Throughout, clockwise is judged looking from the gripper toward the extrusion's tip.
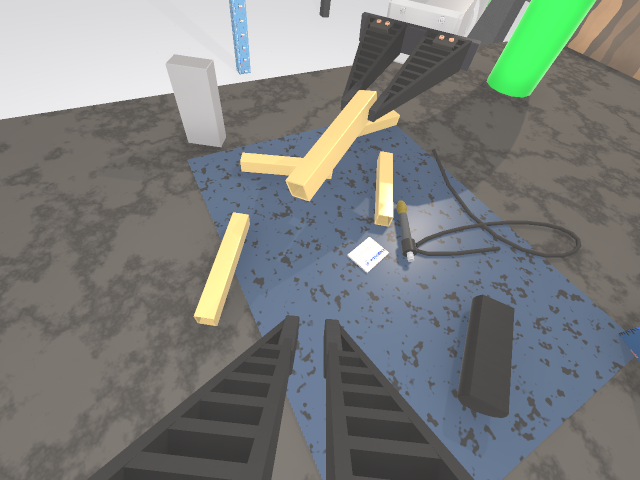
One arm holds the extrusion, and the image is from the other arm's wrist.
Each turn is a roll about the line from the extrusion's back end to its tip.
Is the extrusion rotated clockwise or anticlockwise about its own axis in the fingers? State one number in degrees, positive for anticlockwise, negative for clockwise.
-14

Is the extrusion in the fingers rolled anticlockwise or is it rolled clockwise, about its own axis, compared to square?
Clockwise
